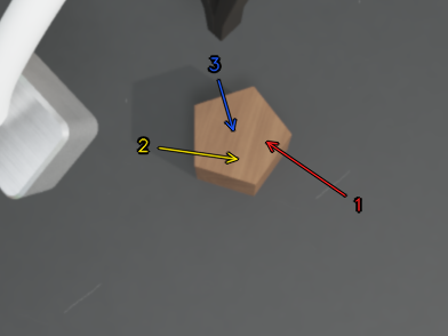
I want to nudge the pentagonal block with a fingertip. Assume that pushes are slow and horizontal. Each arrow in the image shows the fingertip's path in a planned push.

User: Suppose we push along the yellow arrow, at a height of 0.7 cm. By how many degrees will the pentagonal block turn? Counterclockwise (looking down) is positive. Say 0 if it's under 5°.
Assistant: 29

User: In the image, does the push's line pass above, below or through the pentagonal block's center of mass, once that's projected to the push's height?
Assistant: Below it

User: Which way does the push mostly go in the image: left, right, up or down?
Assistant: right

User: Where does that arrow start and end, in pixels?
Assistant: From (159, 147) to (236, 159)
